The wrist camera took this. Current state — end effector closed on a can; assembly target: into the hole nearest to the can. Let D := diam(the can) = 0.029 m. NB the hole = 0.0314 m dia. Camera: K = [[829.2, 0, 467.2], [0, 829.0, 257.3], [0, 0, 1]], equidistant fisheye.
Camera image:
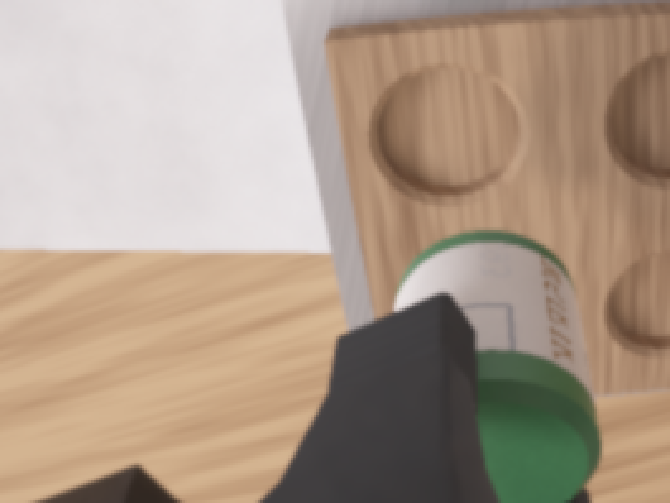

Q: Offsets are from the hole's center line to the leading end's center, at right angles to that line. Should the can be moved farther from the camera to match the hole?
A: No
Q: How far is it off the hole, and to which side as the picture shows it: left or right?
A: 6 mm to the right
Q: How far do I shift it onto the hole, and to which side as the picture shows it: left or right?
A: 6 mm to the left
